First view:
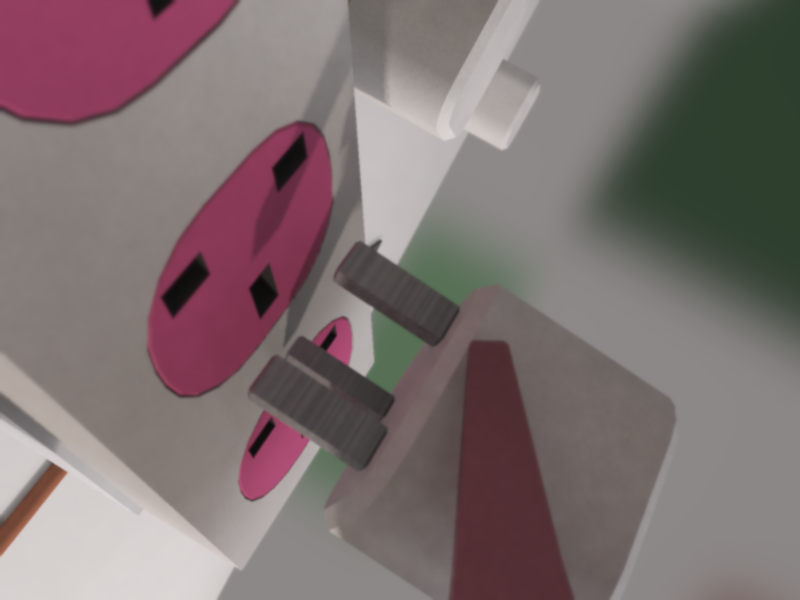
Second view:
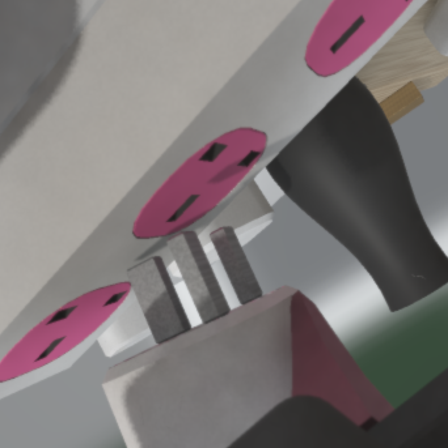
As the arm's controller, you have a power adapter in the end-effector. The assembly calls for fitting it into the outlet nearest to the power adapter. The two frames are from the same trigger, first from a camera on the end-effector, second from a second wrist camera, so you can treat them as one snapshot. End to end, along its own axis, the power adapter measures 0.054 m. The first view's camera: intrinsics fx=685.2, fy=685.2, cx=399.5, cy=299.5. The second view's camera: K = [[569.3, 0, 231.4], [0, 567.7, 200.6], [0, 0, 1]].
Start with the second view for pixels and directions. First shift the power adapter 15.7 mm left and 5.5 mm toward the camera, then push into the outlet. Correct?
No. That move goes the wrong way. Tilt the power adapter's tail end 16° right and 6° toward the camera, pivoting on its tip. Move the power adapter 15.7 mm right and 5.5 mm toward the camera. Then slide it straight in.
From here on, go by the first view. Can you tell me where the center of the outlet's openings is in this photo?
(255, 263)
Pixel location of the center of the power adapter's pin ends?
(295, 336)
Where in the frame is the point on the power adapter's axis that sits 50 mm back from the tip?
(561, 512)
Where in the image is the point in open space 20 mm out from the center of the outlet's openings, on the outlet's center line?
(382, 324)
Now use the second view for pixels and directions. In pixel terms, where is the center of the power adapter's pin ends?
(168, 249)
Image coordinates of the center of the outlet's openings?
(204, 185)
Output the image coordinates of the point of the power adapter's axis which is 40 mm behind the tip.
(240, 413)
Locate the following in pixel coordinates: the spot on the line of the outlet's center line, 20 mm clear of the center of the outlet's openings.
(263, 251)
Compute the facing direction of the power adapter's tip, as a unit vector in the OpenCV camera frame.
[-0.42, -0.90, 0.16]
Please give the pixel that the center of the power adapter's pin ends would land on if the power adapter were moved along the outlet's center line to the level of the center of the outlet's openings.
(156, 235)
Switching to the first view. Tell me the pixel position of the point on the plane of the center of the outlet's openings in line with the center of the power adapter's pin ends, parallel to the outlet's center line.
(272, 324)
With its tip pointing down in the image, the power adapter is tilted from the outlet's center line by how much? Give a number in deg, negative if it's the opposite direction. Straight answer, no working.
-7
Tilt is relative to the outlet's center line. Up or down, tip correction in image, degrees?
Down 7°
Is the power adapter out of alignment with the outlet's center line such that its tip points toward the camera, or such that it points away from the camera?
Toward
